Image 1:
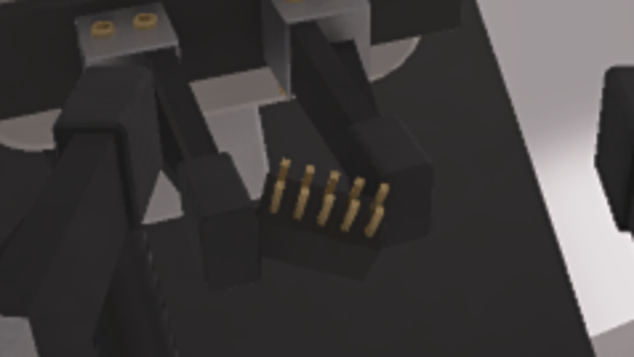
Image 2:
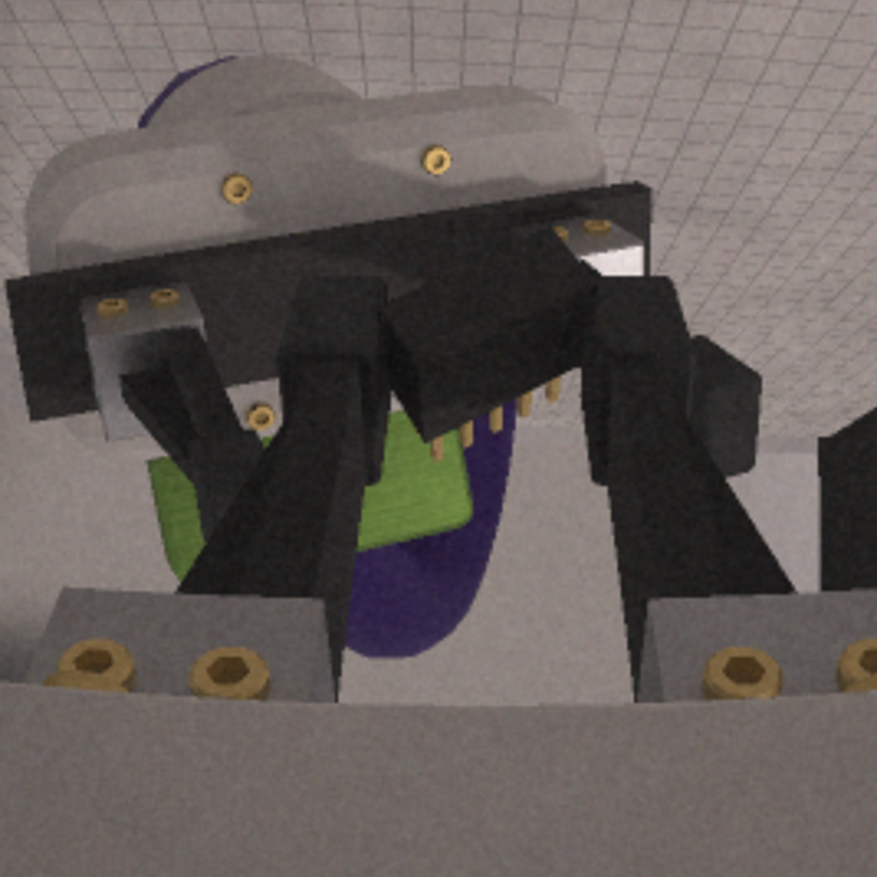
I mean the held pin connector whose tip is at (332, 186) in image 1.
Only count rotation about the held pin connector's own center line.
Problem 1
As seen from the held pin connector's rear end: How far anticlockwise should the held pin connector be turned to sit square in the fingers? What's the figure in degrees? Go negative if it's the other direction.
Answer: -30

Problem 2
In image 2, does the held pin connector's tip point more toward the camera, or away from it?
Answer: away

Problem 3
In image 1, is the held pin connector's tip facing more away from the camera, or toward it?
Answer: toward

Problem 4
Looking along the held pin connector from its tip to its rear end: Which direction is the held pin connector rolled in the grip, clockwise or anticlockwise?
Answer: clockwise

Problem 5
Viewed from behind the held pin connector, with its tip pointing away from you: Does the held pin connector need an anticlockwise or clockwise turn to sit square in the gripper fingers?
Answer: clockwise

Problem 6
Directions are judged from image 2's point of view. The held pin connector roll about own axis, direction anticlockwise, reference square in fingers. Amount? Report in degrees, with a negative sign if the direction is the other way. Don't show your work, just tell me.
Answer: 30
